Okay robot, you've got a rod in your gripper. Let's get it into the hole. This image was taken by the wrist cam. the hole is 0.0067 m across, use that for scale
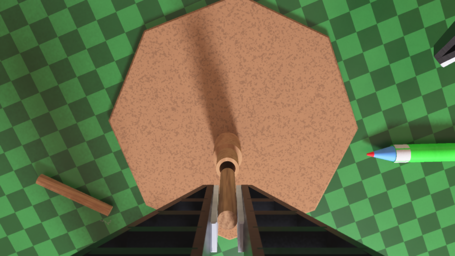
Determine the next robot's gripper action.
It's lined up and straight, so slide it straight in.
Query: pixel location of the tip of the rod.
[227, 174]
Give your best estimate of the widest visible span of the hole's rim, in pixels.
16
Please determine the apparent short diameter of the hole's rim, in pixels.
15
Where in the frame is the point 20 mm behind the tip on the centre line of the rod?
[227, 192]
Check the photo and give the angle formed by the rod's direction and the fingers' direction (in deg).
2
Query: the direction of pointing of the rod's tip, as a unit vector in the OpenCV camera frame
[0.00, -0.18, 0.98]
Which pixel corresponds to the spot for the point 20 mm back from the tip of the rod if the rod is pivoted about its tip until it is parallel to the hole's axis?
[227, 193]
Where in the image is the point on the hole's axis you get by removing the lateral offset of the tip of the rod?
[227, 174]
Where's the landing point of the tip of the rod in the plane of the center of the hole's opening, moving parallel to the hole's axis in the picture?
[227, 168]
